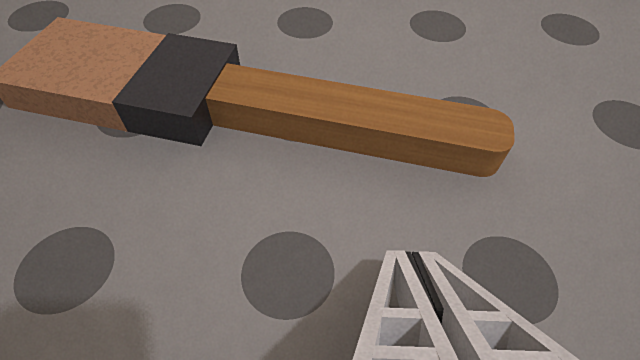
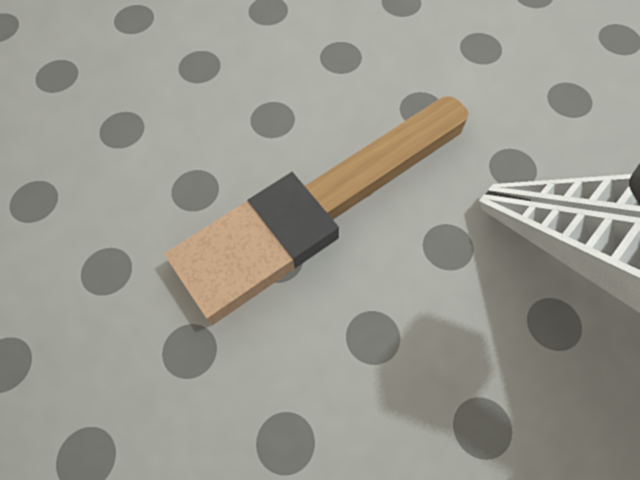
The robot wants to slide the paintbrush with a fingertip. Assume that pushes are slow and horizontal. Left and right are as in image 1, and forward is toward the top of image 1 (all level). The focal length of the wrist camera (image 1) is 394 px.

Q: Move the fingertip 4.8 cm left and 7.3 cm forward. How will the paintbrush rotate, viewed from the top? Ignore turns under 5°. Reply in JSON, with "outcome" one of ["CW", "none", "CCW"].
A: {"outcome": "CCW"}
